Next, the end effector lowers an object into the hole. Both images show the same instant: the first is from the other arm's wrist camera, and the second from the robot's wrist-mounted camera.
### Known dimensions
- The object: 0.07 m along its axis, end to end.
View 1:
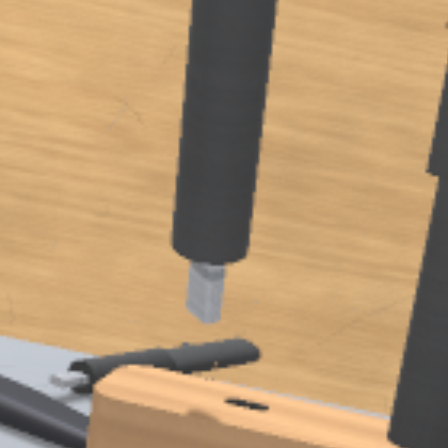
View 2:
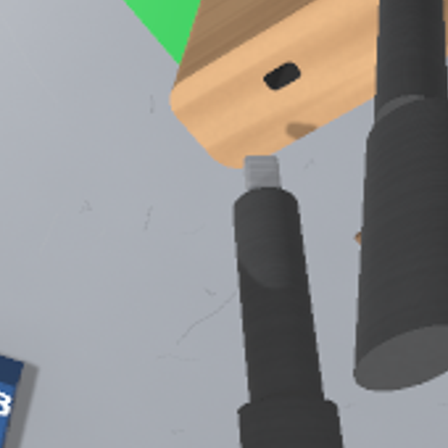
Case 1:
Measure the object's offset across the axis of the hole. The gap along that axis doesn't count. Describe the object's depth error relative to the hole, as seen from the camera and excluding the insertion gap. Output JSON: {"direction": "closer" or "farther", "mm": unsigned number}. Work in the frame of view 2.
{"direction": "farther", "mm": 6.8}
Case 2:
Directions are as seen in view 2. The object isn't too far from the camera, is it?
Yes, it is.
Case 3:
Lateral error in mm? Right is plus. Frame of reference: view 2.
-0.9 mm
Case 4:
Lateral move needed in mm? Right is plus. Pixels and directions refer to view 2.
0.9 mm
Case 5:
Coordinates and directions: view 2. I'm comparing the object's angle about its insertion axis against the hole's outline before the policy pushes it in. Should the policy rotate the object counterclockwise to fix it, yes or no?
Yes.
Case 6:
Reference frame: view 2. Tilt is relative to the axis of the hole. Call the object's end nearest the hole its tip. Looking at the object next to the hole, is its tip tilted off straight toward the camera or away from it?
Its tip is tilted off toward the camera.
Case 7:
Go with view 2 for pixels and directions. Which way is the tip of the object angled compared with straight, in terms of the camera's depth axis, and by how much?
Toward the camera, 11°
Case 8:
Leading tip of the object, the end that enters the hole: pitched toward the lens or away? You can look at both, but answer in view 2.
Toward the lens
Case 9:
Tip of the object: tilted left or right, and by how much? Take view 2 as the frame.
Left by 12°
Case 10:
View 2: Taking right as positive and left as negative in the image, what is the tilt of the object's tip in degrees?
-12°
